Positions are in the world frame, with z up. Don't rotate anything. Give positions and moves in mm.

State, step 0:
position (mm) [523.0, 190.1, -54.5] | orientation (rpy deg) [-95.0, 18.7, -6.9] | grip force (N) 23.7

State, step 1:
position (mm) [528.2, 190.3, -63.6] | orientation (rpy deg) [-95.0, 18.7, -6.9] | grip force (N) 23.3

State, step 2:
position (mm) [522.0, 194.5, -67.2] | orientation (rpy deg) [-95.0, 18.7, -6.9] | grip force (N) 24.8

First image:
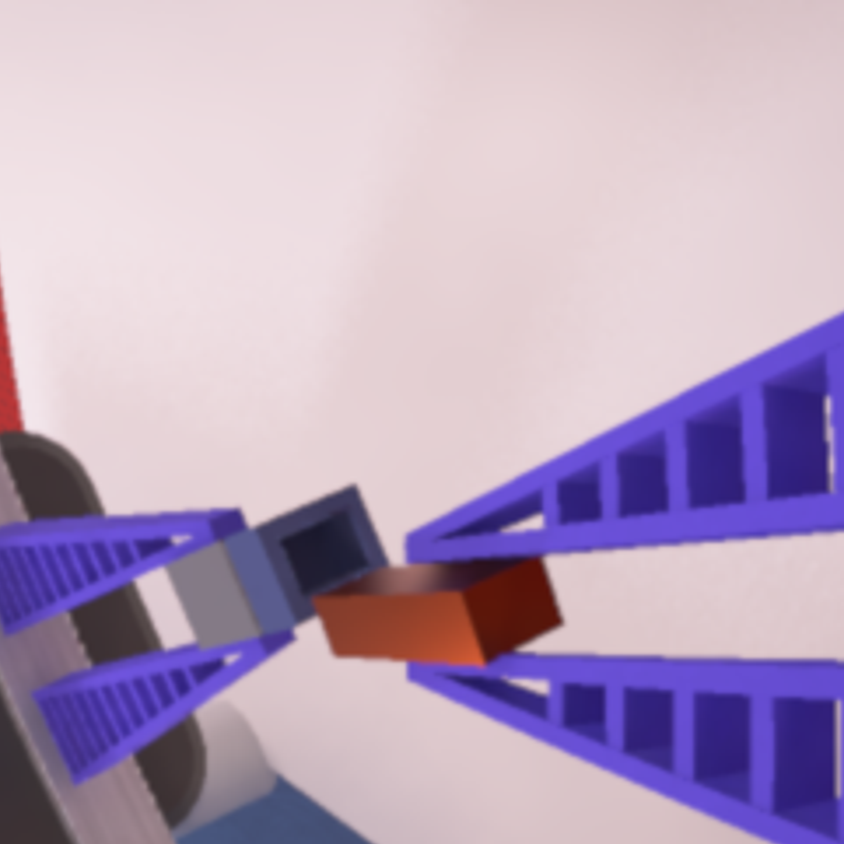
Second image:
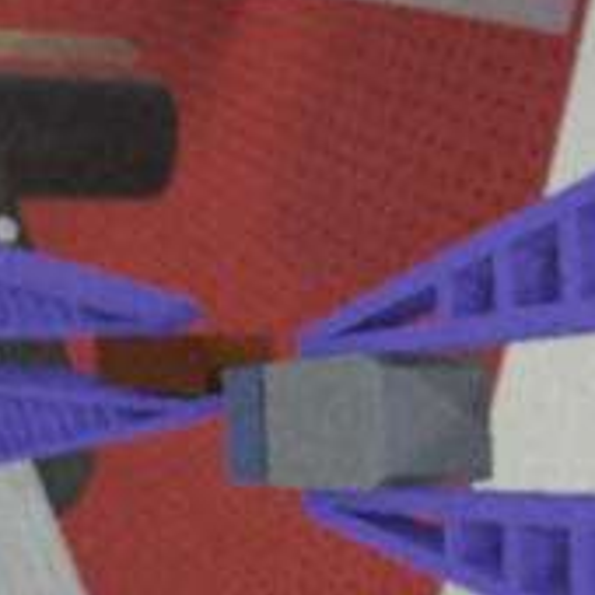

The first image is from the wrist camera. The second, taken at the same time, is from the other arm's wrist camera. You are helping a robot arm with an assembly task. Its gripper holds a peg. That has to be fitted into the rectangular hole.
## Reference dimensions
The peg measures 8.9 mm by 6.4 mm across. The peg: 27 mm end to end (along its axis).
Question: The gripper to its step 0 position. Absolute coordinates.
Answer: [523.0, 190.1, -54.5]
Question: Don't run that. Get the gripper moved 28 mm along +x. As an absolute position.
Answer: [550.0, 194.5, -67.2]
